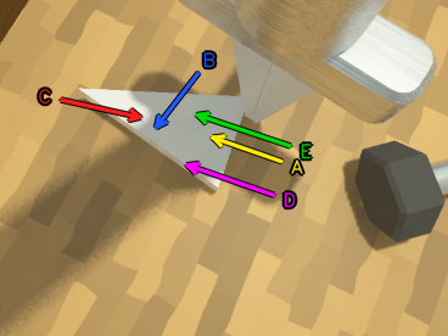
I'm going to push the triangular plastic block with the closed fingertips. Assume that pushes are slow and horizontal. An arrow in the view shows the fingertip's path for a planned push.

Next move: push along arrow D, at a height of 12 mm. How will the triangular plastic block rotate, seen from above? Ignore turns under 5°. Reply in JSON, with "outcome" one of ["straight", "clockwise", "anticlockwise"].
{"outcome": "clockwise"}
